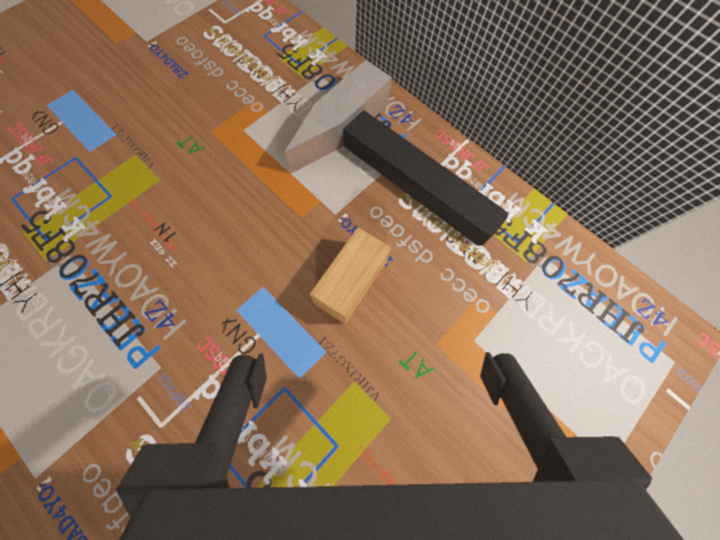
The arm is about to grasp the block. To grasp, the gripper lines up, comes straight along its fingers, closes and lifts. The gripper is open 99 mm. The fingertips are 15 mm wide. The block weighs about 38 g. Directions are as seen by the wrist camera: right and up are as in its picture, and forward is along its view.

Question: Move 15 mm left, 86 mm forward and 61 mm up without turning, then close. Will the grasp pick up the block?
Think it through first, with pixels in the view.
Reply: Open fingertips: [278, 245] and [417, 246]
Their height above the table: 46 mm
Way in: clear.
Between the pads: nothing. They close 11 mm to the side of it.
Answer: No.
